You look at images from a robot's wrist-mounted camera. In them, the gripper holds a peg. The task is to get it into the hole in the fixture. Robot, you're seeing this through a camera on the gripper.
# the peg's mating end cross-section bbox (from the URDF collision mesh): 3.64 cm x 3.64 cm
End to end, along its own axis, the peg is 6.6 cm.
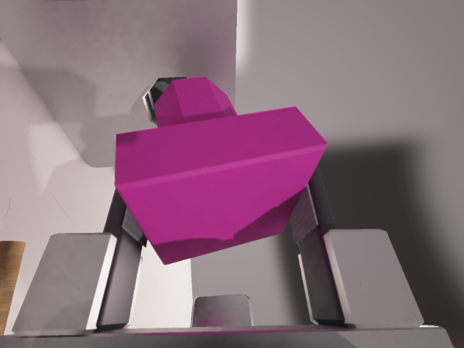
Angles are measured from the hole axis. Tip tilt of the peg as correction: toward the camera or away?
As correction, the tip should be tilted 1.8° away from the camera.

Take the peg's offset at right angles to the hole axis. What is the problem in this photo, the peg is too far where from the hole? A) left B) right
B

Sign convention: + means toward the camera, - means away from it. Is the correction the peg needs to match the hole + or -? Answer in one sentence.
The correction is -.

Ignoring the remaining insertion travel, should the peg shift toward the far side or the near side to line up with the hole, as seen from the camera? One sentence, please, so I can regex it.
It should shift toward the far side.

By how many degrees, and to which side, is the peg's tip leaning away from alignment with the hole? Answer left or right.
10.2 degrees, left

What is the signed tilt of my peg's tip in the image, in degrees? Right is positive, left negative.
-10.2°
